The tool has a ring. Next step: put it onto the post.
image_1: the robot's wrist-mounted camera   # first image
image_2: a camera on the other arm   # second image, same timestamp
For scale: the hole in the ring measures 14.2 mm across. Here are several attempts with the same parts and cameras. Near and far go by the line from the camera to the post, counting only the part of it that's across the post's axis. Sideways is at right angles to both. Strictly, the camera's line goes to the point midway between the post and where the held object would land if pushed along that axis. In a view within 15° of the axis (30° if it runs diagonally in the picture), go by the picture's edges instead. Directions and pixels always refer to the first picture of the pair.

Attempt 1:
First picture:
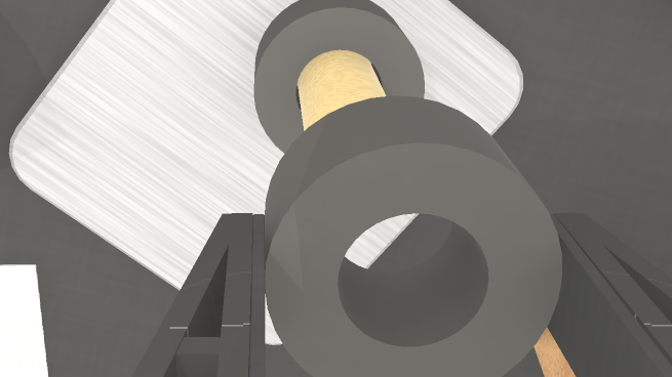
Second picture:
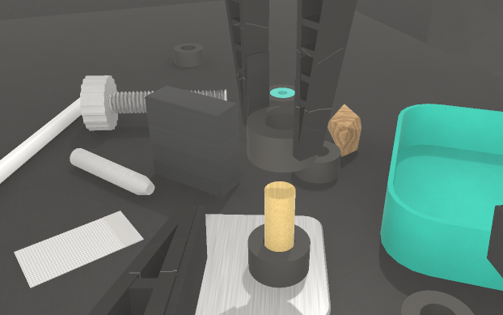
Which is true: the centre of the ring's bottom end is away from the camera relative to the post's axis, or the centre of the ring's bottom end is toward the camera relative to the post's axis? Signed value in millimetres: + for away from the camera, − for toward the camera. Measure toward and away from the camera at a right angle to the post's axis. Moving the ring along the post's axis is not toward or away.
0.9
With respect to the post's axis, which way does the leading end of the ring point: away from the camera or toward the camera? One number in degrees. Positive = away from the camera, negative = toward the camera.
0
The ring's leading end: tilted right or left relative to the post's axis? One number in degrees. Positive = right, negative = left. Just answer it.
0
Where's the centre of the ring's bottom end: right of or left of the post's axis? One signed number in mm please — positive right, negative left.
1.5
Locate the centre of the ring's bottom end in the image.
(390, 215)
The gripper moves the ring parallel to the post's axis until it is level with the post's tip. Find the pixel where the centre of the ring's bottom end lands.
(370, 155)
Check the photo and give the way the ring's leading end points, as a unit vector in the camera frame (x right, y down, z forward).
[0.00, -0.31, 0.95]

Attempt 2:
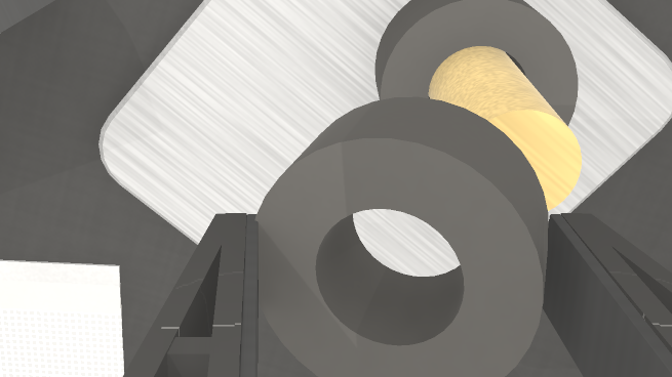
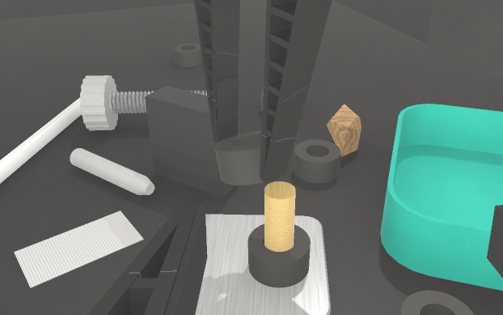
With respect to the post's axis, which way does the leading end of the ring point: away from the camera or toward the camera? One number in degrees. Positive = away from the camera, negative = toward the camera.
8
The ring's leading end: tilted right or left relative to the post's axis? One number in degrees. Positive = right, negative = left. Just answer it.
14
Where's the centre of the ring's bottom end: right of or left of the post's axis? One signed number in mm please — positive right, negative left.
-12.9
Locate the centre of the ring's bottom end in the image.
(415, 218)
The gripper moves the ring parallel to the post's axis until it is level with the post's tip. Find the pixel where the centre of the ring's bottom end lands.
(411, 202)
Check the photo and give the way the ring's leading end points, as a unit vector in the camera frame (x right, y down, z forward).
[0.34, -0.28, 0.90]

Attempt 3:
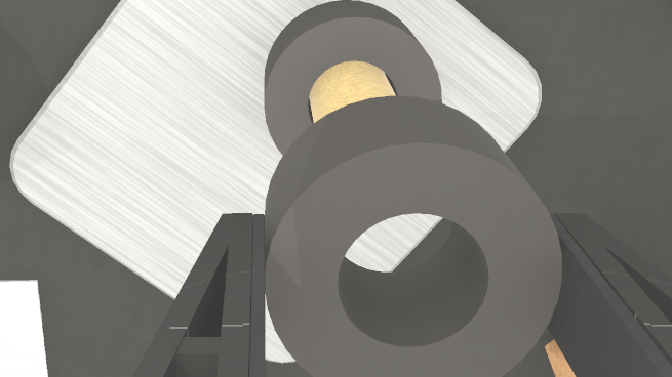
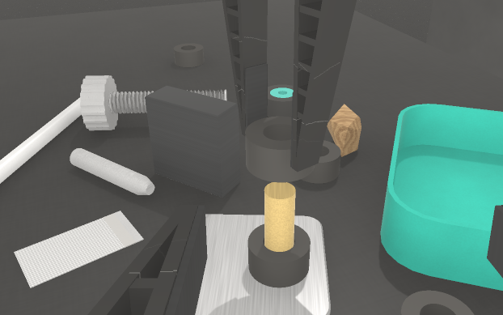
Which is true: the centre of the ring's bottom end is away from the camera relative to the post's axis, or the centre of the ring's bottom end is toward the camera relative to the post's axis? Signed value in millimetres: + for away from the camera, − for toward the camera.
0.0
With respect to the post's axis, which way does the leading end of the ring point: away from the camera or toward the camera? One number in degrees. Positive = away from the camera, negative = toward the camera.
0
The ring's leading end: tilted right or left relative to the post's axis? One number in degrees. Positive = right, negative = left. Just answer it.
0
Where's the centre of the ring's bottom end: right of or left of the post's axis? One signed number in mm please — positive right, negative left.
0.0
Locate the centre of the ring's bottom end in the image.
(390, 215)
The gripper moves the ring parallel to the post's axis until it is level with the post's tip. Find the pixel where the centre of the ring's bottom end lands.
(375, 171)
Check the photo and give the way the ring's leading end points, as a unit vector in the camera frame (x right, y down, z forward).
[0.00, -0.31, 0.95]

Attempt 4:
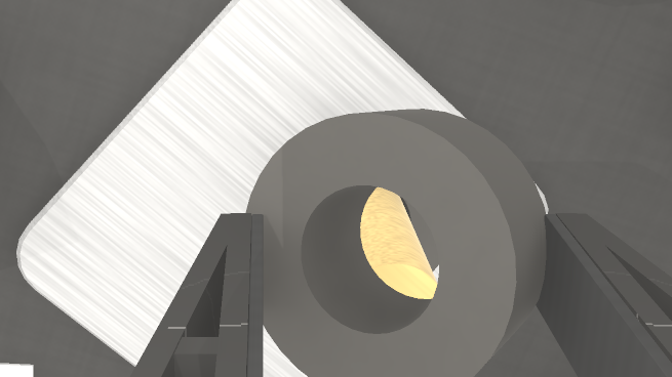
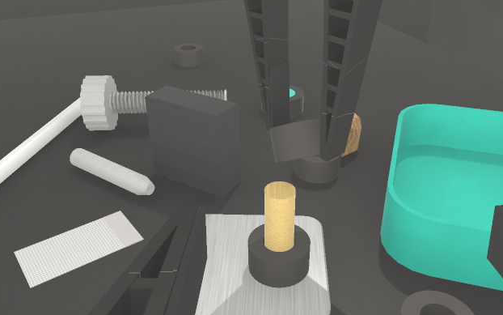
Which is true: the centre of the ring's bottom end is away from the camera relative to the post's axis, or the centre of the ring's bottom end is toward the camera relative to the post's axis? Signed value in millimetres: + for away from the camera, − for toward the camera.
-14.0
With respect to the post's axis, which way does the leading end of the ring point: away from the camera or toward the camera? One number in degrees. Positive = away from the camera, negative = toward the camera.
24
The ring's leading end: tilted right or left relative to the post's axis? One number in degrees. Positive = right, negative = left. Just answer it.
24
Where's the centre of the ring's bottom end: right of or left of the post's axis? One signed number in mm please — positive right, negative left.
6.0
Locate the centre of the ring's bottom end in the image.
(419, 235)
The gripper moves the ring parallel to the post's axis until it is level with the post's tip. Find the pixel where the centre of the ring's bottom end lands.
(403, 199)
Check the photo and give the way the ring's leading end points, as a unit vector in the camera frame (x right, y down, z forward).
[0.51, -0.03, 0.86]

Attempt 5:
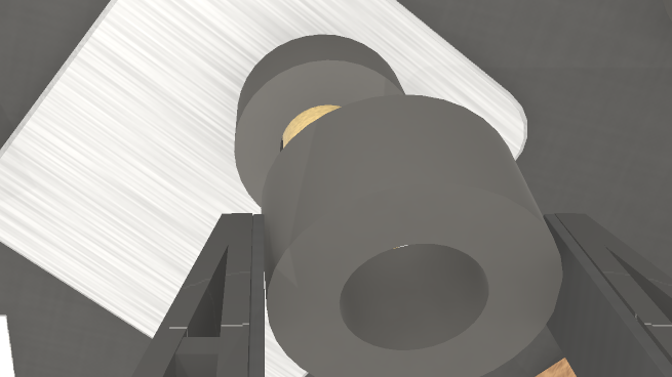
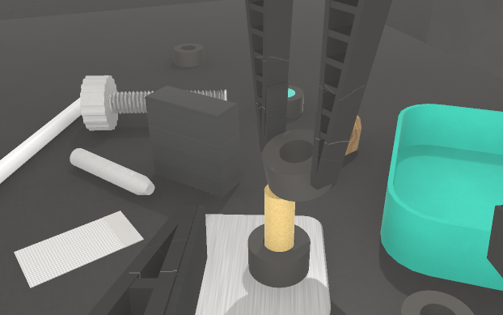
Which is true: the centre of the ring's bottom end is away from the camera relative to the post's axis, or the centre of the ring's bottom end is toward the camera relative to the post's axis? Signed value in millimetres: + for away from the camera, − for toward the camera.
-6.5
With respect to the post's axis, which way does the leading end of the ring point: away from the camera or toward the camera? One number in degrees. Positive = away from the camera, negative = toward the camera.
-13
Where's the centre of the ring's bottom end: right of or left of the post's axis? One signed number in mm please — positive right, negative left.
5.9
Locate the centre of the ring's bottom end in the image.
(388, 201)
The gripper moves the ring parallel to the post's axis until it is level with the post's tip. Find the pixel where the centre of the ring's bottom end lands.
(382, 180)
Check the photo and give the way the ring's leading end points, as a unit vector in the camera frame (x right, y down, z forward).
[-0.04, -0.55, 0.83]

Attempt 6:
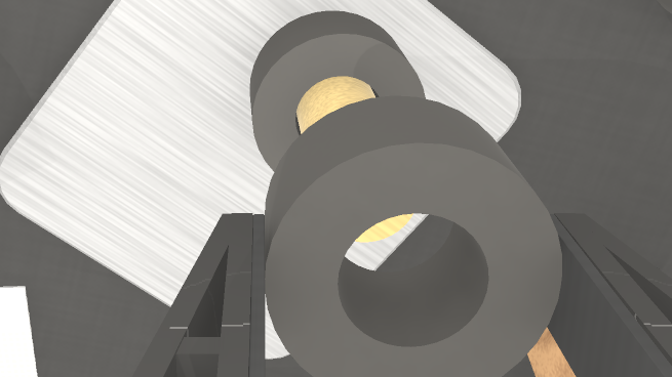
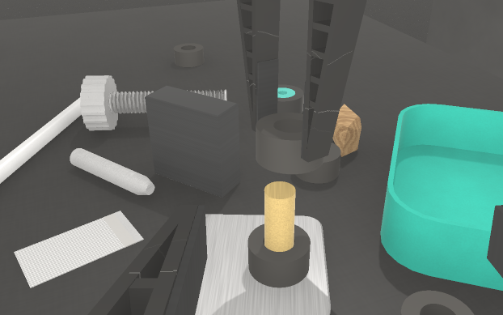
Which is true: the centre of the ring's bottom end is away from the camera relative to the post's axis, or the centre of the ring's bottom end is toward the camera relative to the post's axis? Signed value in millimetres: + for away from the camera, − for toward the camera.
-4.5
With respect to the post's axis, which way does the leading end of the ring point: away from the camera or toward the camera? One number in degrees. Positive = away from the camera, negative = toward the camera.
4
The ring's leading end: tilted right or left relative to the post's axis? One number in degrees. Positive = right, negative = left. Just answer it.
1
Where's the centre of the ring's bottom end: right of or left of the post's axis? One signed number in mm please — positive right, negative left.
1.8
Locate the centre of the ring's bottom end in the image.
(390, 215)
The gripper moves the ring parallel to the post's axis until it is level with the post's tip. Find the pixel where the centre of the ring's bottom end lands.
(370, 163)
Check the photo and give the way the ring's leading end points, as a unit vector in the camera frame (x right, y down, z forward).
[0.00, -0.31, 0.95]
